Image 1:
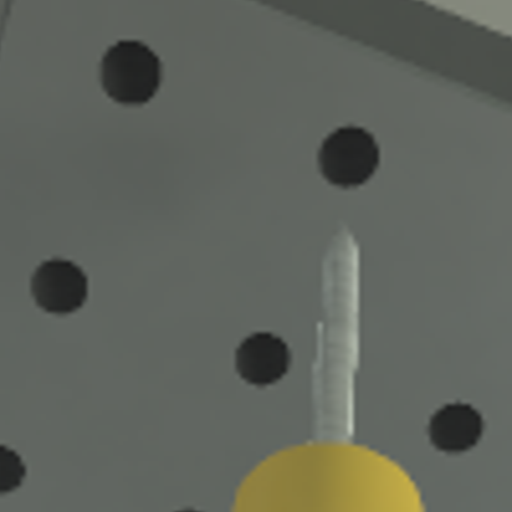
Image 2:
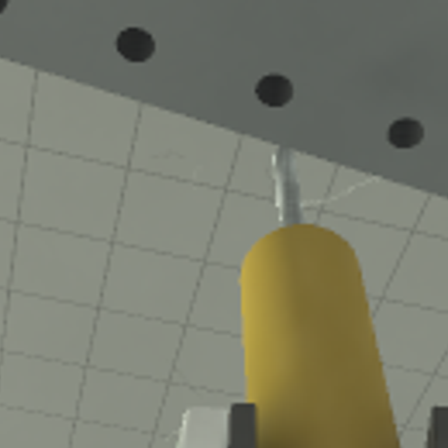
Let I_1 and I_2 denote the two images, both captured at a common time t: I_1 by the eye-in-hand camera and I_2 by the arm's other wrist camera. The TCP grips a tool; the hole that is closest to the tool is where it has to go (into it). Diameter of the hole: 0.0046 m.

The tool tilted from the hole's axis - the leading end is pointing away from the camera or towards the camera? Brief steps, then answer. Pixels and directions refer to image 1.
If it were straight, the tool would be seen about 21° from end-on
It's seen about 33° from end-on
Its back end leans 33 - 21 = 12° away from the camera, so its leading end points towards the camera
Final answer: towards

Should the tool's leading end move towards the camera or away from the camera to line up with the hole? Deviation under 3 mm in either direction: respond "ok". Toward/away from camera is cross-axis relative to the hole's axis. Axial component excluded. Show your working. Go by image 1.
Image 1: leading end at [342, 225], hole at [348, 157]
Image 2: leading end at [281, 144], hole at [274, 90]
Let g be the gap along the axis, d the offset away from image 1's camera, and s the offset to the right in image 1
s ≈ -1.1 mm
In image 1 it looks 4.3 mm out along the axis: 0.33 g + 0.94 d + 0.01 s = 4.3
In image 2 it looks 5.8 mm out along the axis: 0.55 g - 0.81 d + 0.19 s = 5.8
Solving: g = 11.7 mm, d = 0.5 mm
Final answer: ok

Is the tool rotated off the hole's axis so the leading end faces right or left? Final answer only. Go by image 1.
right
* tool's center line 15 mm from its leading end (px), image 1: [335, 360]
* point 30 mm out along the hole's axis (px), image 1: [375, 328]
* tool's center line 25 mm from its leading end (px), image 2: [296, 253]
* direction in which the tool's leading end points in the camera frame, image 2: [-0.04, -0.60, 0.80]
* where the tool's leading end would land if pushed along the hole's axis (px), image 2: [282, 85]
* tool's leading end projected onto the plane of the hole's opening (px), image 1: [335, 166]

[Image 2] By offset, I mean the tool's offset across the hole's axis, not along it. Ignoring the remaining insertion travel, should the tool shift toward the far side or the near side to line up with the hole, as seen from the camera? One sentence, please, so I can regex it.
It should shift toward the far side.
